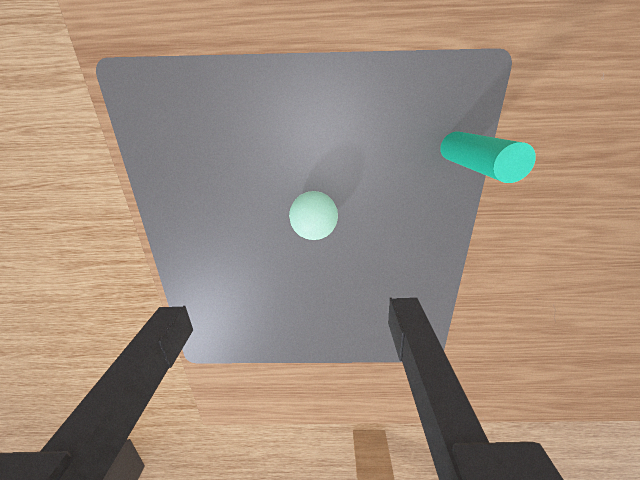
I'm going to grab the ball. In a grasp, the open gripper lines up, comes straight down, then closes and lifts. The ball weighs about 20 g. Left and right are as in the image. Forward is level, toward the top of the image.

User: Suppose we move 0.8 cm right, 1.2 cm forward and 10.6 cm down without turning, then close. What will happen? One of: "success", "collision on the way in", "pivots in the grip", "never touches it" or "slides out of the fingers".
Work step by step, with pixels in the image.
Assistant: Open fingertips: (252, 217) and (371, 212)
Their height above the table: 2.3 cm
Way in: clear.
The fingers overlap it by 1.7 cm from their tips.
Width at the pads: 3.8 cm
Once gripped, the pads press on it about 10° from head-on.
Weight: about 20 g
Center of mass: (313, 215), 0.2 cm horizontally from the middle of where it's gripped
The pads can hold that.
Answer: success

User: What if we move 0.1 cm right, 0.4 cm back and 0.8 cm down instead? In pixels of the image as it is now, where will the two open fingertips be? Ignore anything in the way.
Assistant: (199, 312) and (385, 306)

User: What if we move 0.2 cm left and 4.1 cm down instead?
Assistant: (214, 273) and (370, 266)

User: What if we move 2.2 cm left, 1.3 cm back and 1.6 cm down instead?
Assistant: (167, 316) and (340, 309)

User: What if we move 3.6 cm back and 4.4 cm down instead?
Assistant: (227, 314) and (368, 309)

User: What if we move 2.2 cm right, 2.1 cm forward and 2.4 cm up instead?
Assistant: (208, 318) and (468, 308)

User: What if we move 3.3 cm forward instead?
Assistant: (174, 258) and (397, 248)

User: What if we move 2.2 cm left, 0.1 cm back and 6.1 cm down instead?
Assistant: (196, 258) and (337, 252)

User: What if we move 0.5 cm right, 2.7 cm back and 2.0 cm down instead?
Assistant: (222, 330) and (385, 324)
